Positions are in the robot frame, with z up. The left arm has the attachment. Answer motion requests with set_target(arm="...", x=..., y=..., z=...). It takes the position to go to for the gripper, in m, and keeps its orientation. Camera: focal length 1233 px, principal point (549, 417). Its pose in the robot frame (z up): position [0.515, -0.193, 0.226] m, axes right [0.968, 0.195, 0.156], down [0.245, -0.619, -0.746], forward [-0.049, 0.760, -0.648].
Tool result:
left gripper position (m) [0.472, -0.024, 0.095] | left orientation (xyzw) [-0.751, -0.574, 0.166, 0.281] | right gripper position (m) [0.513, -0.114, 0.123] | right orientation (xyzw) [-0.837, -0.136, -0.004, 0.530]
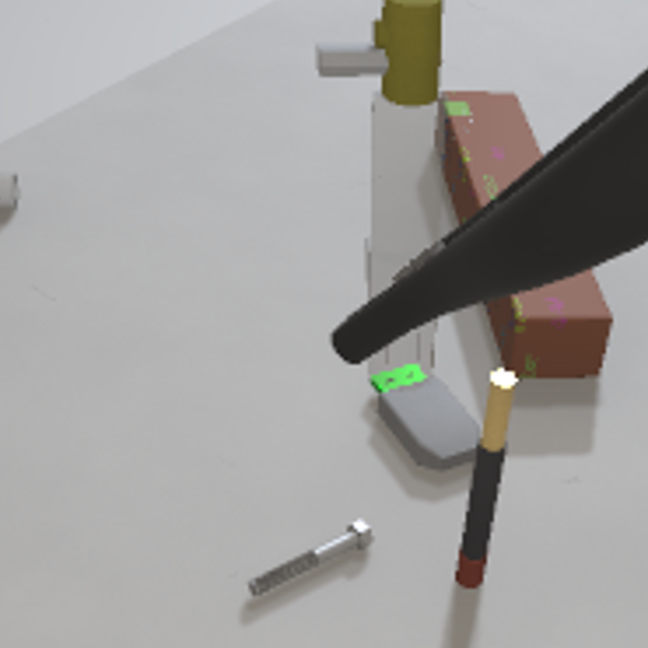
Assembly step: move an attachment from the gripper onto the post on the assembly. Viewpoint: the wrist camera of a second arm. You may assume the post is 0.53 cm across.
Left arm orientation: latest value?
[-0.751, -0.574, 0.166, 0.281]
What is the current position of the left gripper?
[0.472, -0.024, 0.095]
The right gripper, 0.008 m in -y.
set_target(arm="right", x=0.513, y=-0.122, z=0.123)
